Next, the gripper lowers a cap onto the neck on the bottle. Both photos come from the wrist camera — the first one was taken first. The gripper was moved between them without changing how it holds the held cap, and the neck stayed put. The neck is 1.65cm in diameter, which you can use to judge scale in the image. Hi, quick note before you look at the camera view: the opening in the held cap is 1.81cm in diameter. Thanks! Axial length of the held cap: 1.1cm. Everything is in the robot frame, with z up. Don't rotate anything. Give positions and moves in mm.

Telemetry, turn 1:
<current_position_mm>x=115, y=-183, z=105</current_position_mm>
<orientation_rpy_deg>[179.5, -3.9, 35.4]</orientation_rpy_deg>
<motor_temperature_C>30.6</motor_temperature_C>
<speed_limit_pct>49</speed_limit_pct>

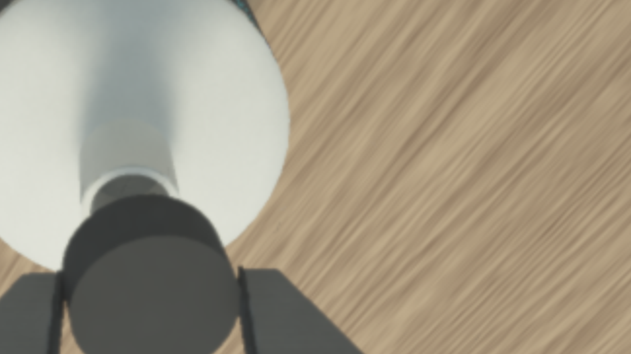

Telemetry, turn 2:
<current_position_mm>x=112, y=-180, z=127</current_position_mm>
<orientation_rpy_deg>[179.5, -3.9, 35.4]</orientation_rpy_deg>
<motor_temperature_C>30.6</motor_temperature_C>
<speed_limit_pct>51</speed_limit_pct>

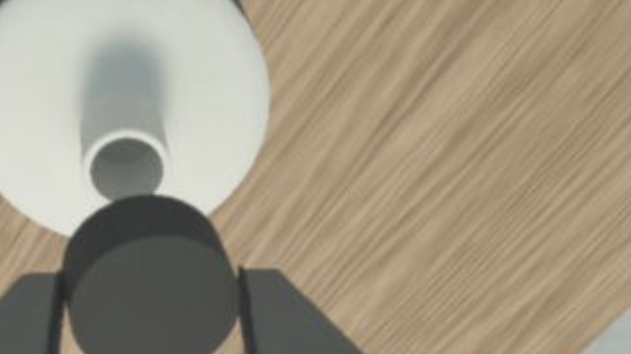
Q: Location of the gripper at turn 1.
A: x=115, y=-183, z=105
